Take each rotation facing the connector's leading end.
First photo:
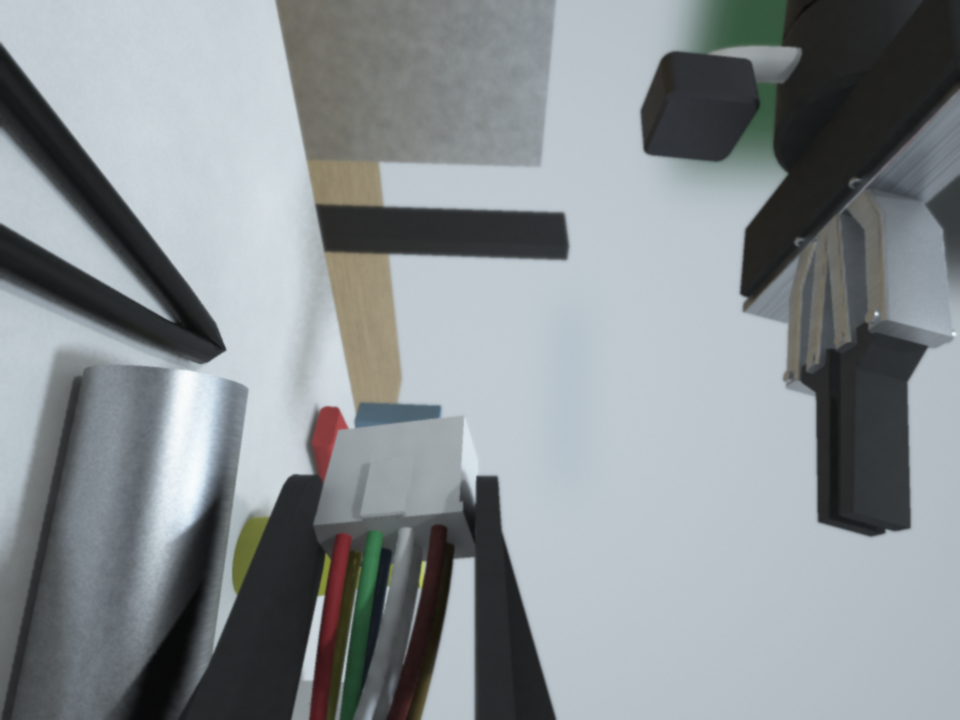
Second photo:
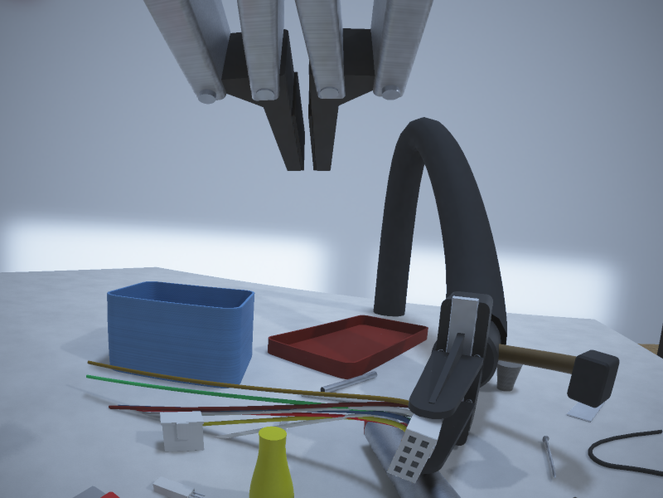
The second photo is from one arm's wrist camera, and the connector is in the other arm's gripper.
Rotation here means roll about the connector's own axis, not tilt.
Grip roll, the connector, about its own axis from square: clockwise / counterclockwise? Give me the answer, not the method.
clockwise
